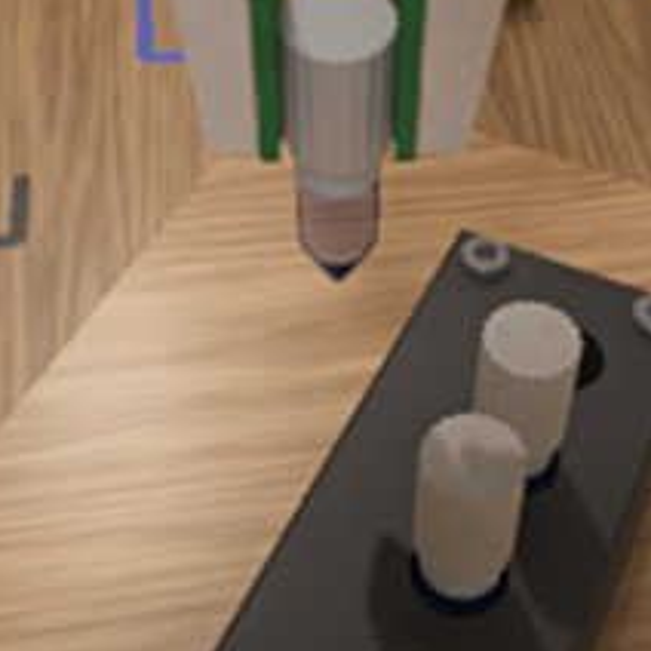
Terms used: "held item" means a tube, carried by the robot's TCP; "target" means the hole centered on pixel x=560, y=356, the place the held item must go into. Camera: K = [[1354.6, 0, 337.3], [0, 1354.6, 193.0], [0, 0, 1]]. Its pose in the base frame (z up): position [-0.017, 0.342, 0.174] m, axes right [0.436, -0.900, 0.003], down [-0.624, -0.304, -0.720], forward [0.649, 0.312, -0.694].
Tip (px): x=337, y=274
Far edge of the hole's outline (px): x=560, y=322
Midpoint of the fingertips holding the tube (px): x=337, y=116
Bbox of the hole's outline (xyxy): [515, 322, 604, 391]
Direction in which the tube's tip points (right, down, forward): [0.00, 0.63, 0.78]
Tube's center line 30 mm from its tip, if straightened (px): x=338, y=56
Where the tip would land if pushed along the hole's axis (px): x=337, y=405

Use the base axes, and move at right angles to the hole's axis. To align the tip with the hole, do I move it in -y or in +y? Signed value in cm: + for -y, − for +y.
+2.2

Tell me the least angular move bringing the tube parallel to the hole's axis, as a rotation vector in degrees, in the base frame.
[-3, 6, 0]

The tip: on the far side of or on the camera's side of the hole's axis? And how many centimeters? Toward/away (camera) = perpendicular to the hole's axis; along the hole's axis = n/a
Camera's side, 1.1 cm

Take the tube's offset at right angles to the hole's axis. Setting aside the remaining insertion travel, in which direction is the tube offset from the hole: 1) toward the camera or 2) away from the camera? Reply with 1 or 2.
1

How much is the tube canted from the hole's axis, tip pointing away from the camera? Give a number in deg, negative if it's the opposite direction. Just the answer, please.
+7

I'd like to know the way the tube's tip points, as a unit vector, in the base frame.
[0.11, 0.05, -0.99]

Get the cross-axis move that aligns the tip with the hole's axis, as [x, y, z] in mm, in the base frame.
[19.1, -21.7, 0.0]
